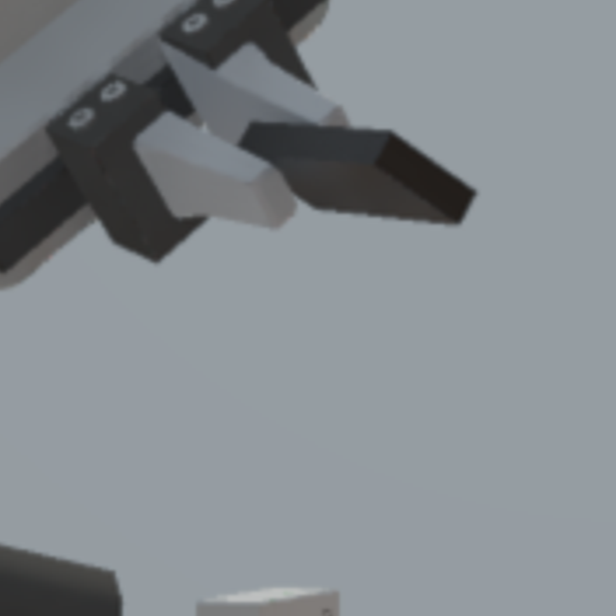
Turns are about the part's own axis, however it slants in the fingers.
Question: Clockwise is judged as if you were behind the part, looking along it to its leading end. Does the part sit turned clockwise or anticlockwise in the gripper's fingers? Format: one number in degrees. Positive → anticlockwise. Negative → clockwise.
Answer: -20
